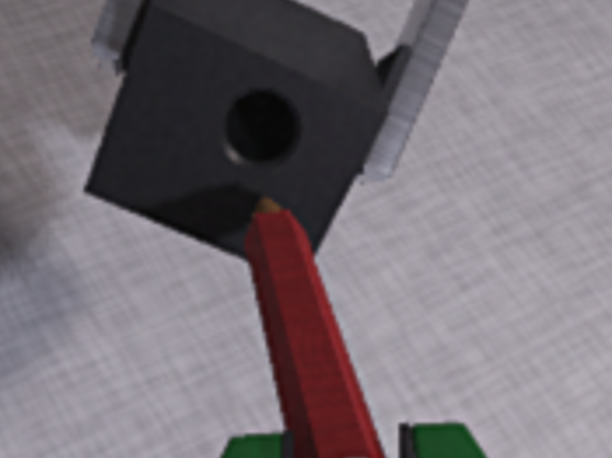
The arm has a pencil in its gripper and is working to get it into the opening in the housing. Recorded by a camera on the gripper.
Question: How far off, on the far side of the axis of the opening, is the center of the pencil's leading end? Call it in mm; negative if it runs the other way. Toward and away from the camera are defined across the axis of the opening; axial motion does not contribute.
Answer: 12.8
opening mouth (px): (259, 129)
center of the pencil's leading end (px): (262, 197)
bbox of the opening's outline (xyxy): [224, 92, 295, 164]
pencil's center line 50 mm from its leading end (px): (298, 321)
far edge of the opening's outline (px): (255, 164)
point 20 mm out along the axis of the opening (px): (255, 162)
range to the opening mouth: 17.9 cm
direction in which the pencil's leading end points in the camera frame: [-0.06, -0.54, 0.84]
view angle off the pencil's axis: 22°
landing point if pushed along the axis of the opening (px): (262, 196)
